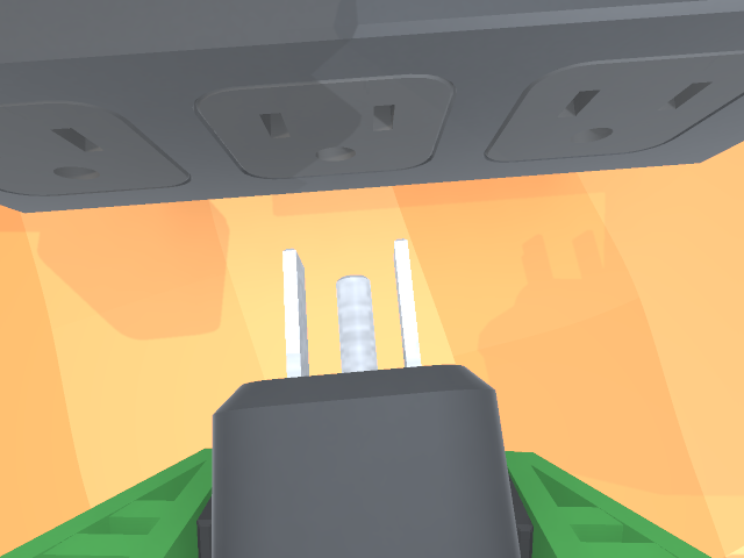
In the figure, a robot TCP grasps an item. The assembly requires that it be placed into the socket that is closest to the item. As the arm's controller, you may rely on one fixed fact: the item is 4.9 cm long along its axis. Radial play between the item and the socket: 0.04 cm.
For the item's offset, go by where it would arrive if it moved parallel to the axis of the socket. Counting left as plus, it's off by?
-1 mm

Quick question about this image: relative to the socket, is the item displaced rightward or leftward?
It's displaced rightward.

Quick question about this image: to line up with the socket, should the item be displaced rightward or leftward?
It should be displaced leftward.

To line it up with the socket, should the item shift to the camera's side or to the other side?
the camera's side

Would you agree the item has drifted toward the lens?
No

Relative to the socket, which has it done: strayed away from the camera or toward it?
away

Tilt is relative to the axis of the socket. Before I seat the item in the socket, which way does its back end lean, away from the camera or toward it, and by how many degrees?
Toward the camera, by 11 degrees.

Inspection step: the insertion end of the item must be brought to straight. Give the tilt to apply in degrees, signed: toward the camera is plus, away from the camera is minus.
11°

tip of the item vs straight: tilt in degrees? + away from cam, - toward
+11°
